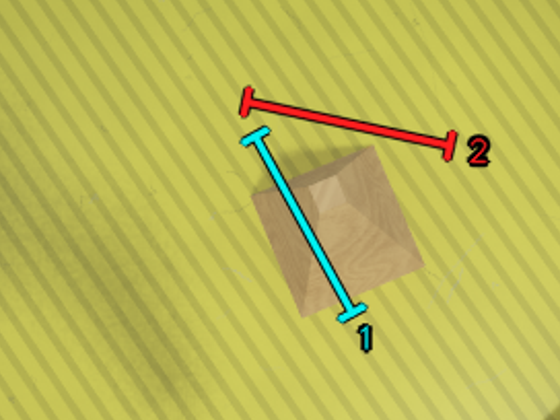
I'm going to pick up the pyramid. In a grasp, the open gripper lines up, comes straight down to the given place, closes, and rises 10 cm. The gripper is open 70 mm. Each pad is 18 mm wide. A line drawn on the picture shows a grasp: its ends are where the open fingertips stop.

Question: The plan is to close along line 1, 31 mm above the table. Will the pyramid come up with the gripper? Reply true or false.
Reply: true
